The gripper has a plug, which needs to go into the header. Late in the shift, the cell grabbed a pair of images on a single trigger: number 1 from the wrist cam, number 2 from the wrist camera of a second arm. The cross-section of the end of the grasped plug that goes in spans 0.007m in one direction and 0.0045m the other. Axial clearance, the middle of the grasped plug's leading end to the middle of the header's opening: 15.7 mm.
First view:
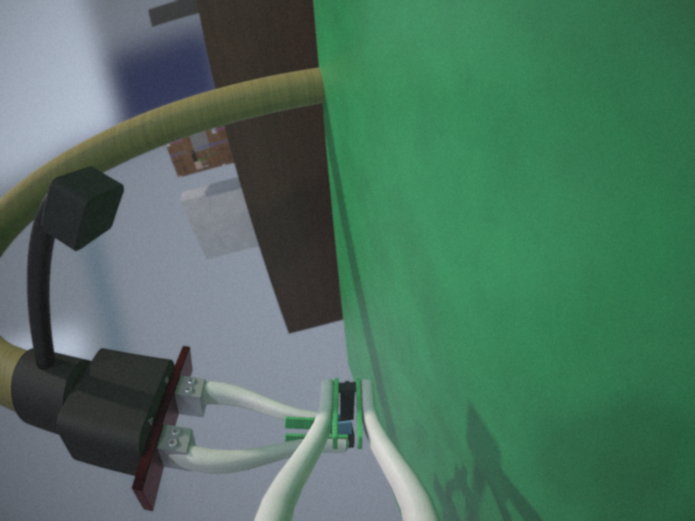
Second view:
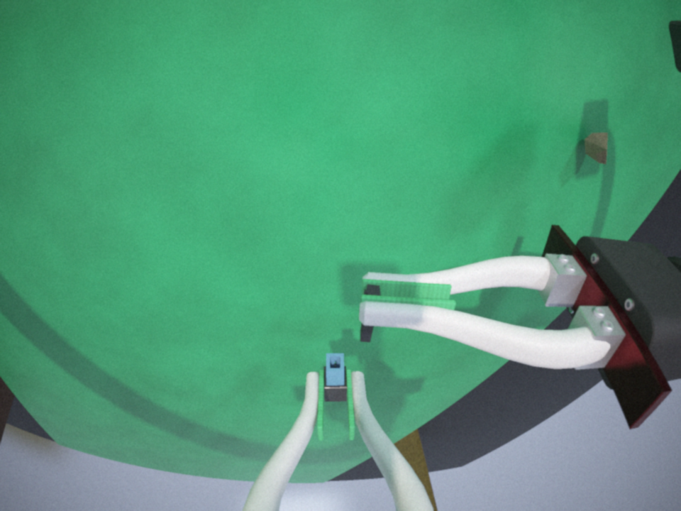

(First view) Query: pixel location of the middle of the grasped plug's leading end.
(346, 417)

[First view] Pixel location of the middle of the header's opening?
(341, 418)

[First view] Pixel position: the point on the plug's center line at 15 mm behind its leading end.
(347, 399)

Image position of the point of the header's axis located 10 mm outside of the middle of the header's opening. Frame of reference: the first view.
(341, 406)

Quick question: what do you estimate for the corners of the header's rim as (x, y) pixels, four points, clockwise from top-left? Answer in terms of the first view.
(334, 415), (347, 414), (348, 420), (335, 421)

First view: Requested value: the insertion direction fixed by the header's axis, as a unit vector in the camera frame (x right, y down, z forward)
[0.00, 0.92, 0.39]

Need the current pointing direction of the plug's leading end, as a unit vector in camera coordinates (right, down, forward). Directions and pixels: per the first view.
[-0.02, 0.88, 0.47]

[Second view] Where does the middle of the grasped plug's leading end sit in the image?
(365, 336)

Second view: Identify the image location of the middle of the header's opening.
(335, 362)

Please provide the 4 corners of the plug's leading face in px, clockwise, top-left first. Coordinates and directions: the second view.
(359, 330), (369, 331), (370, 343), (360, 342)

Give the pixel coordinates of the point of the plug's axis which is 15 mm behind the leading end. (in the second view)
(370, 311)

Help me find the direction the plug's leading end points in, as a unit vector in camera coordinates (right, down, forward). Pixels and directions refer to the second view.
[-0.09, 0.84, 0.53]

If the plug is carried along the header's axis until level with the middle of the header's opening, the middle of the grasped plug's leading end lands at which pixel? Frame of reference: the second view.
(363, 359)

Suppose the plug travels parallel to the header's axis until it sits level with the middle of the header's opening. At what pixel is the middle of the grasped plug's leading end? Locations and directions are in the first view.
(346, 435)

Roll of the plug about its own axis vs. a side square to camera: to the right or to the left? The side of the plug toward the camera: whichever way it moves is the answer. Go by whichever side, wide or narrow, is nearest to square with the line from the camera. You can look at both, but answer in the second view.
Right

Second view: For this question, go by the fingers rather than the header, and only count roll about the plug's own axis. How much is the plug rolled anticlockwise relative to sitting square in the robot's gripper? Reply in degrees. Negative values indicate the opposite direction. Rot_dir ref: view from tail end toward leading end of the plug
4.6

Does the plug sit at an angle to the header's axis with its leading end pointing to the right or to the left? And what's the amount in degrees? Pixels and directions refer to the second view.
5.1 deg left

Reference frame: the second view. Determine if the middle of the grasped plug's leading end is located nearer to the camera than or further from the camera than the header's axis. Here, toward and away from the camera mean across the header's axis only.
Further

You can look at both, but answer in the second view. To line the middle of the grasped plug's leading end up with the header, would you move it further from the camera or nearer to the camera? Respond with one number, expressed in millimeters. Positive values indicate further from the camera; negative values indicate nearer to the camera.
-2.0

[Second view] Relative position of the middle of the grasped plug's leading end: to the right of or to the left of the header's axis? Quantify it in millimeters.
13.1 mm right

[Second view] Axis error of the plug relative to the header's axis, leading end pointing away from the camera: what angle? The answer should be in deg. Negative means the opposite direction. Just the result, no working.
-0.6

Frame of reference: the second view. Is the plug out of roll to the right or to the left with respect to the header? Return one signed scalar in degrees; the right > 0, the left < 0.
-3.2

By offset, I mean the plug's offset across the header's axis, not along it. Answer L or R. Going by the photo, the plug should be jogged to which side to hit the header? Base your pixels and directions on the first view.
L

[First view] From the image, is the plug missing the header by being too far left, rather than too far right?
No
